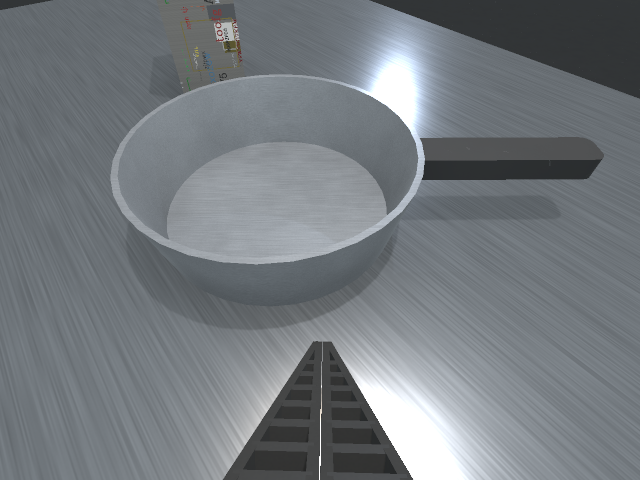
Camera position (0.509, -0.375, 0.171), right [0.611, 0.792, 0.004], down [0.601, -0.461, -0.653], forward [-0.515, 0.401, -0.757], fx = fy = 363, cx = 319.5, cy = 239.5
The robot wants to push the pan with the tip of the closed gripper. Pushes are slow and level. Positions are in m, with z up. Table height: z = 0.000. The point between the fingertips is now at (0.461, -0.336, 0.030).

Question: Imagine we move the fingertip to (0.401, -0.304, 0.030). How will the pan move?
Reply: It slides along with almost no turn.

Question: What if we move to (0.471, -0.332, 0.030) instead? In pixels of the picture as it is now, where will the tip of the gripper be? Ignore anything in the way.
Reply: (346, 364)

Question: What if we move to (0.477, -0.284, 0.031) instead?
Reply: (439, 308)

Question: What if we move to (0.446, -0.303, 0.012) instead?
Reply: (355, 305)

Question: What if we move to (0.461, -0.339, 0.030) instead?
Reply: (316, 355)
